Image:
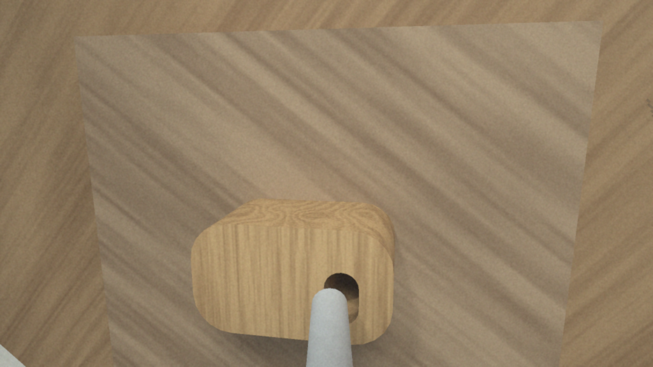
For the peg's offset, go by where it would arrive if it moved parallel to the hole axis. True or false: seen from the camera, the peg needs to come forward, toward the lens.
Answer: True
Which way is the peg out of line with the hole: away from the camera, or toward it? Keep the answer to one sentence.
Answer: It is out of line away from the camera.
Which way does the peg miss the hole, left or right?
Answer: left
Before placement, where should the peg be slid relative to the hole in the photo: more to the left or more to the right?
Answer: It should be slid more to the right.
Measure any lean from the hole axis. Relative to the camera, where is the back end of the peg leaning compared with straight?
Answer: Toward the camera
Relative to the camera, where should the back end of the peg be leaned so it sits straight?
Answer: Away from the camera
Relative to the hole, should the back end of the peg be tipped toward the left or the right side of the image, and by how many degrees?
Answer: Toward the left side, 9 degrees
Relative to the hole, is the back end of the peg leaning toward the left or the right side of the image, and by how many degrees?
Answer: Toward the right side, 9 degrees
